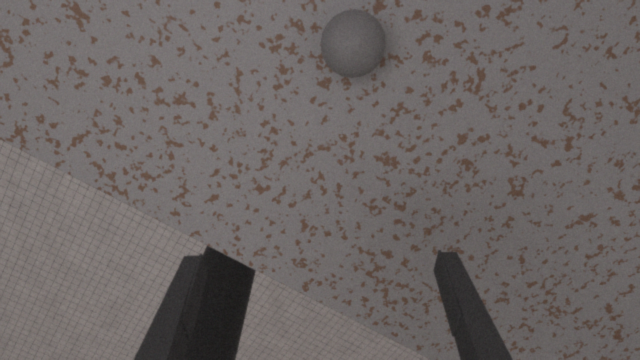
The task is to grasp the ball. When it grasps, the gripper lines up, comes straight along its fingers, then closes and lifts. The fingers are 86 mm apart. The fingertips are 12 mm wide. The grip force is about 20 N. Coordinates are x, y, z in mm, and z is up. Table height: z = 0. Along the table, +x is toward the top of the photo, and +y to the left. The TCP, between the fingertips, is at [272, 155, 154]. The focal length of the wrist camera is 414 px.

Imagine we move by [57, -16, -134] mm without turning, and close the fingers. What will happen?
It's held firmly, and lifts cleanly.
